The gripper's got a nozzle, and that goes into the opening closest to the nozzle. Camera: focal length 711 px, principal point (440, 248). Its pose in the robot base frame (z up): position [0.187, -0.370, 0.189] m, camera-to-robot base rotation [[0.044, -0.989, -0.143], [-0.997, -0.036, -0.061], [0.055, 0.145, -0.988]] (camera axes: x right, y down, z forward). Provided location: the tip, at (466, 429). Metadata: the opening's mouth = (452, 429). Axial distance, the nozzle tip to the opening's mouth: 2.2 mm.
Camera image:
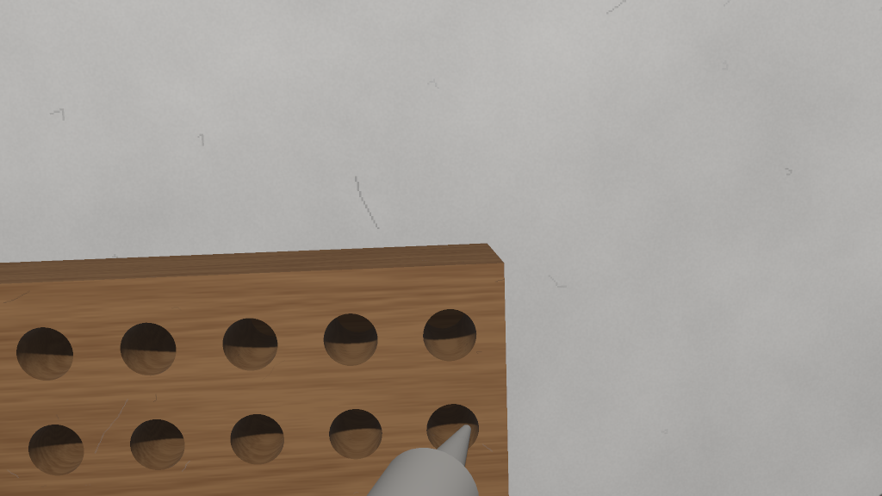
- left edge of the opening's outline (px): (427, 434)
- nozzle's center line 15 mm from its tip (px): (449, 458)
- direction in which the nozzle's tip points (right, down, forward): [0.26, -0.17, 0.95]
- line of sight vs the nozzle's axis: 28 degrees
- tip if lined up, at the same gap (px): (453, 432)
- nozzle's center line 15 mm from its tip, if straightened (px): (473, 457)
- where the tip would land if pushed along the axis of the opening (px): (465, 425)

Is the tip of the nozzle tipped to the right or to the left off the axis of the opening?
right

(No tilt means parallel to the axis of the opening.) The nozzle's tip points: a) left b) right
b

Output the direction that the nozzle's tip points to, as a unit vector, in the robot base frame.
[0.05, -0.32, -0.95]

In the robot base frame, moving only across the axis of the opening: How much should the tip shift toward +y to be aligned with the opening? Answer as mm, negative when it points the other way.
2.9

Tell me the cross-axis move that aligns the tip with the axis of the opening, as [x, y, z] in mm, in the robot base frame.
[-1.0, 2.9, 0.0]

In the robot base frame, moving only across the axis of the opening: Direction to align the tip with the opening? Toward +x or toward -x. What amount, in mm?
1.0 mm -x
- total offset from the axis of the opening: 3.1 mm
